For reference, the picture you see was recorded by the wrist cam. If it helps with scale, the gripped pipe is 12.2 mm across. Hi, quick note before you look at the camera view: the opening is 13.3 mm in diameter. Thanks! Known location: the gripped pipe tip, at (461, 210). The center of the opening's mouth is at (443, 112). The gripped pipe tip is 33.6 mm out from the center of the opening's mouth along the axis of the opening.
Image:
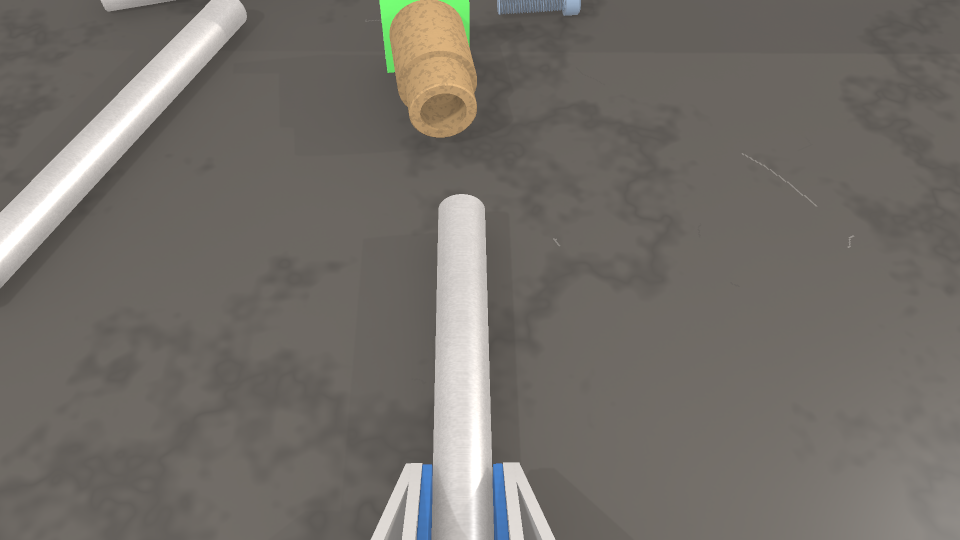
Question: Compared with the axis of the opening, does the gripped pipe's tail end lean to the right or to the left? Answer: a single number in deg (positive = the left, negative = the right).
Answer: 8
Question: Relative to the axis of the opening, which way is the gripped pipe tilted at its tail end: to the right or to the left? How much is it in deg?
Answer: left, 8 degrees
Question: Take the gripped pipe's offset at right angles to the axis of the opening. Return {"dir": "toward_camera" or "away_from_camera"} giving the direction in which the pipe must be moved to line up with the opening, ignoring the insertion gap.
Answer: {"dir": "toward_camera"}
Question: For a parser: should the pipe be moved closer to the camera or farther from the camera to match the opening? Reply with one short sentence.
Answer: It should be moved closer to the camera.
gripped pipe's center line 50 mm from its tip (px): (462, 374)
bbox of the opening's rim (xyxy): [420, 93, 466, 130]
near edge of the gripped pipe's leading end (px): (458, 194)
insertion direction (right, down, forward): [-0.16, -0.77, 0.62]
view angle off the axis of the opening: 40 degrees
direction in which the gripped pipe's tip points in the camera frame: [-0.02, -0.78, 0.62]
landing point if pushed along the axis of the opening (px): (444, 126)
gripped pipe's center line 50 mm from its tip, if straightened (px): (495, 371)
